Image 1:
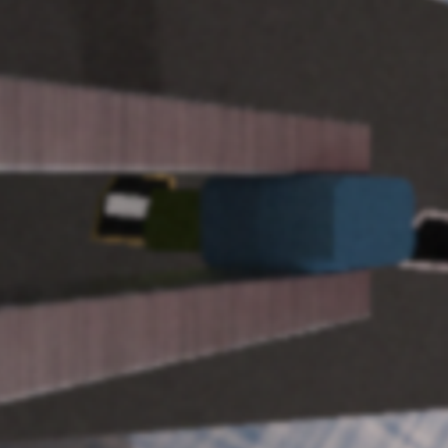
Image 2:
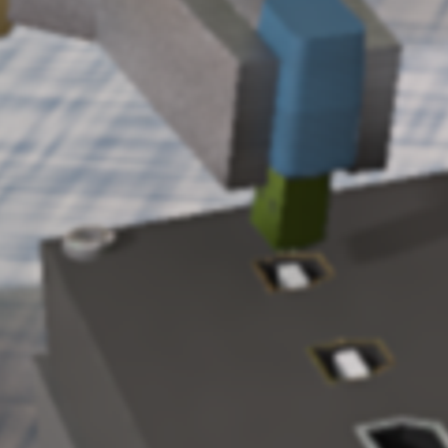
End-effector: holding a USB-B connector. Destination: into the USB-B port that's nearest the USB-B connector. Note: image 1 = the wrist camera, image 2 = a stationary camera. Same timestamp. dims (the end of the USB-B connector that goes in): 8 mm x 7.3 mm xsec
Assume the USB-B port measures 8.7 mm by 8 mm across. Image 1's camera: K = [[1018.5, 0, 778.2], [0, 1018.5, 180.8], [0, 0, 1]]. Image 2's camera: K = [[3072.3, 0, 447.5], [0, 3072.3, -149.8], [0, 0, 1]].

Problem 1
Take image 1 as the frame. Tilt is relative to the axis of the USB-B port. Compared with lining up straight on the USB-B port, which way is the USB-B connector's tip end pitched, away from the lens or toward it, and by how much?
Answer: Toward the lens, 7°
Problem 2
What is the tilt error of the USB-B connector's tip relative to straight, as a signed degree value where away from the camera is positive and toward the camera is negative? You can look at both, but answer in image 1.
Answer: -7°
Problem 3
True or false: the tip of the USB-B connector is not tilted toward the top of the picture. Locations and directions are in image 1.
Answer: True
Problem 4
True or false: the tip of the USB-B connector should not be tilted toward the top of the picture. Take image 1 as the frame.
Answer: False
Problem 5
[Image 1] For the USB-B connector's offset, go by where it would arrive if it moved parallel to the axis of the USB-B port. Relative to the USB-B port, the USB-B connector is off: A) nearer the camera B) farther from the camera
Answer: B
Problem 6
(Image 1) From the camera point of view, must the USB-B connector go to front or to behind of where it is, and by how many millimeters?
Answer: To front, 1 mm
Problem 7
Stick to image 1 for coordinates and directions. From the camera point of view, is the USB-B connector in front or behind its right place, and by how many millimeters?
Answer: Behind, 1 mm
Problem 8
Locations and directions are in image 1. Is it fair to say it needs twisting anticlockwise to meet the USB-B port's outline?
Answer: No
